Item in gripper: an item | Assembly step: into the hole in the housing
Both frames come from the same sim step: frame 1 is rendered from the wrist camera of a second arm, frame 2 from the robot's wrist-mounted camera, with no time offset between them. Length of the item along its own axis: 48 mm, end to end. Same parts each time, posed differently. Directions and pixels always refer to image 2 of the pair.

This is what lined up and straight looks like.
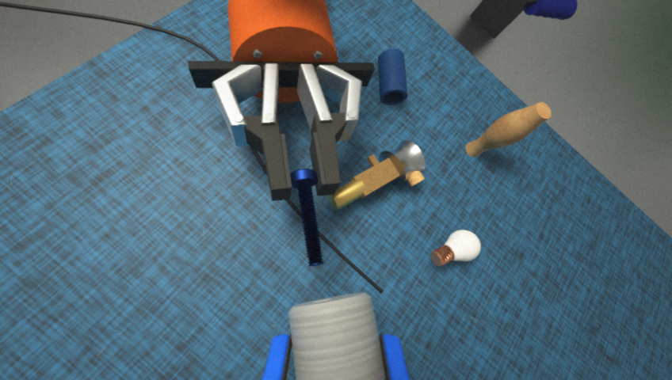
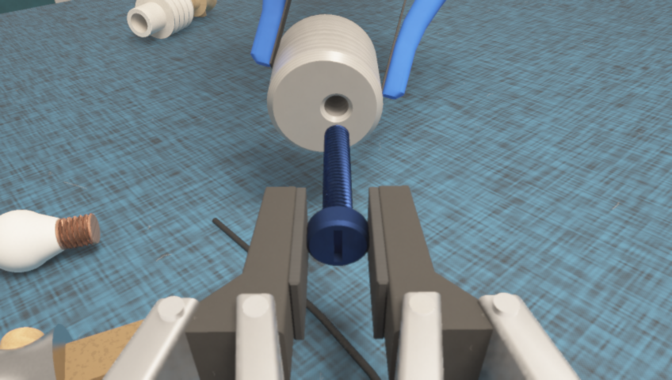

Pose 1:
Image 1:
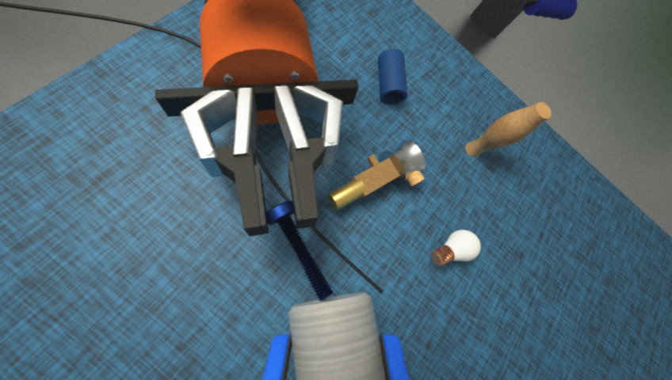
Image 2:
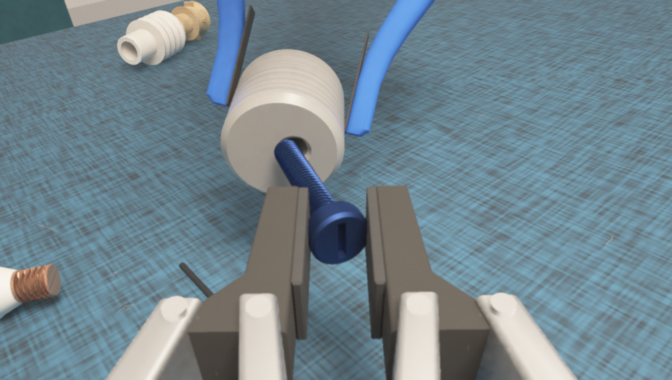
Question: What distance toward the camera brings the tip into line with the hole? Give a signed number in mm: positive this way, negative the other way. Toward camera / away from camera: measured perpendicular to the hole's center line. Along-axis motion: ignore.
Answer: -1

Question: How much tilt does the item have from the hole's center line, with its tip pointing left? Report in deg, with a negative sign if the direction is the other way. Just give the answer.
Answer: 19.9
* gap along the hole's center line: 1 mm

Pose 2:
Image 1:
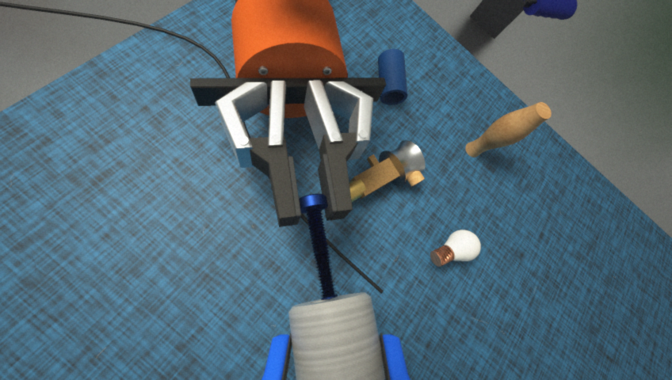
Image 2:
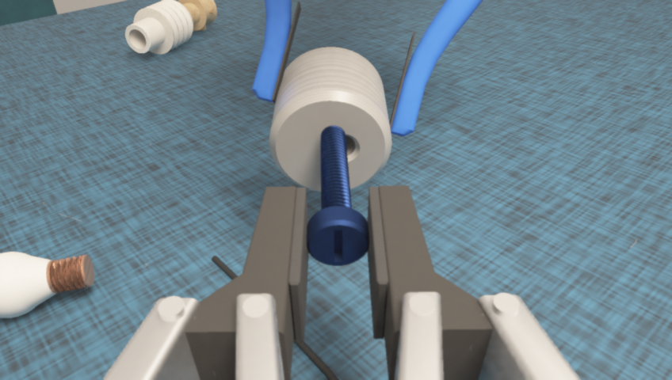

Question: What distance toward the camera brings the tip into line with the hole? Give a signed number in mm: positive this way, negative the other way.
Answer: -5

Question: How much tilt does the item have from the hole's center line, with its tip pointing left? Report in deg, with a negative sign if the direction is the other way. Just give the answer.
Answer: 1.5
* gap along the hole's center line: 1 mm
